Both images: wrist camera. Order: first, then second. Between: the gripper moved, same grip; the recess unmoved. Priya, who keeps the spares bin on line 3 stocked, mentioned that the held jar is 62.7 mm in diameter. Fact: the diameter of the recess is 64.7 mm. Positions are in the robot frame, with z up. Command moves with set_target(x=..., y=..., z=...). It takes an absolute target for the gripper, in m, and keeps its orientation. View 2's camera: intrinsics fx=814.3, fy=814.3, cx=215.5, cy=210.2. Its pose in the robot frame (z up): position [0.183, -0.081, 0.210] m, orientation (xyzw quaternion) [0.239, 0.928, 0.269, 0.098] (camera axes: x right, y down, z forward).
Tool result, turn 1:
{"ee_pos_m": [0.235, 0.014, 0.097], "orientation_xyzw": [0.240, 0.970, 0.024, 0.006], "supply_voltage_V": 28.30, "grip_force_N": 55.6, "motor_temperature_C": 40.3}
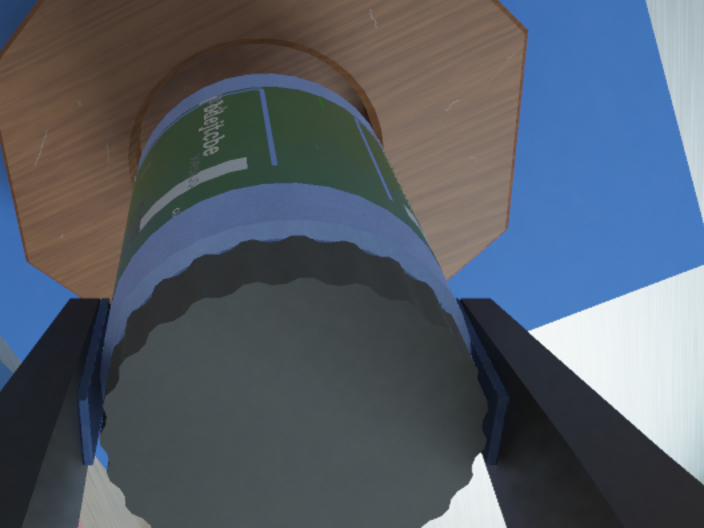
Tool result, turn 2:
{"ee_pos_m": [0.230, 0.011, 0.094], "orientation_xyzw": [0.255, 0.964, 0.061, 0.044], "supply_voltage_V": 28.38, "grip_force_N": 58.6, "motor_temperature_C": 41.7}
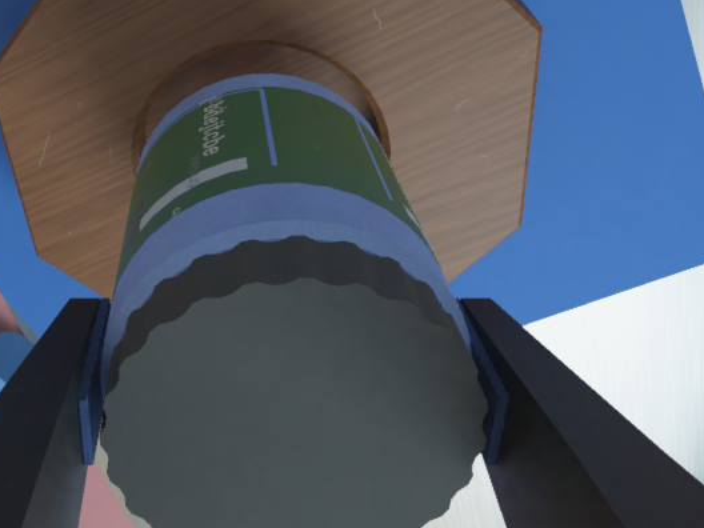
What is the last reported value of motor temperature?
41.7 C
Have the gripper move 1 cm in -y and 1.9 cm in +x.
set_target(x=0.249, y=0.001, z=0.094)
